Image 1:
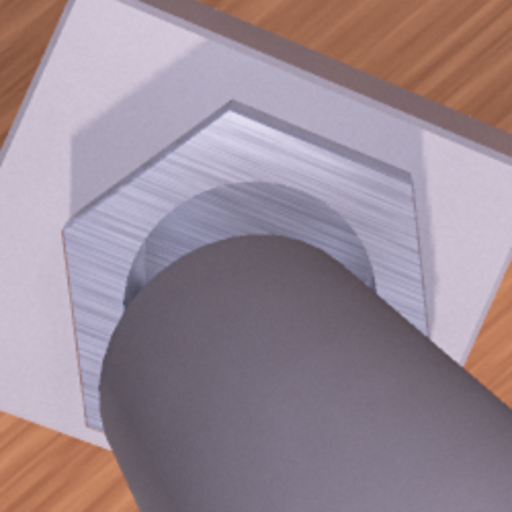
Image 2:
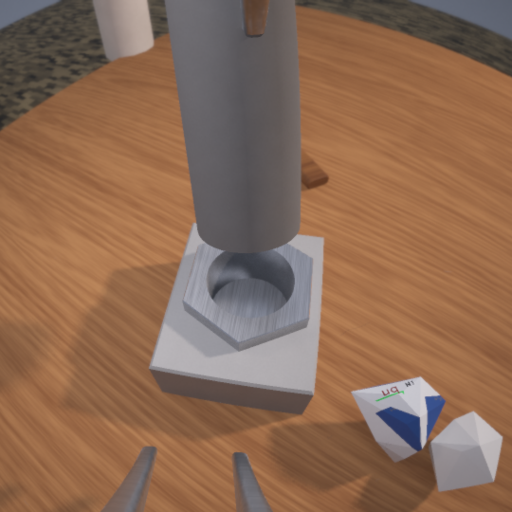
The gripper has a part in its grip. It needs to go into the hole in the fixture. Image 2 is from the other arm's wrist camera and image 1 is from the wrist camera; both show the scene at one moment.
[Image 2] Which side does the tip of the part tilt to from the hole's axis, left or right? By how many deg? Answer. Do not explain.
3° right

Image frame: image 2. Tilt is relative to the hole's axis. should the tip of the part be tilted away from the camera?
yes

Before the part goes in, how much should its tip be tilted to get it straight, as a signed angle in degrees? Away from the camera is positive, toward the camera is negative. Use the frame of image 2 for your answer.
+17°
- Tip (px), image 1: [245, 373]
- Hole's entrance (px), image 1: [251, 304]
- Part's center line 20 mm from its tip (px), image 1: [289, 431]
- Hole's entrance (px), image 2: [250, 278]
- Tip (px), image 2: [248, 224]
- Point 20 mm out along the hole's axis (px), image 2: [251, 249]
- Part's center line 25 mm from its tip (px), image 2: [244, 158]
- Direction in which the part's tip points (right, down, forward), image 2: [0.12, 0.79, 0.60]
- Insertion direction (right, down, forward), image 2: [0.09, 0.58, 0.81]
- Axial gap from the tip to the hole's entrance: 34 mm
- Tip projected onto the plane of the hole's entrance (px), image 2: [247, 278]
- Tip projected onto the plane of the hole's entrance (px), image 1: [256, 297]

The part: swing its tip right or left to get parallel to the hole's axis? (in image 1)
Right

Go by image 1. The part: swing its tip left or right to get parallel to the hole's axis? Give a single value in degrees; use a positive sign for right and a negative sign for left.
18
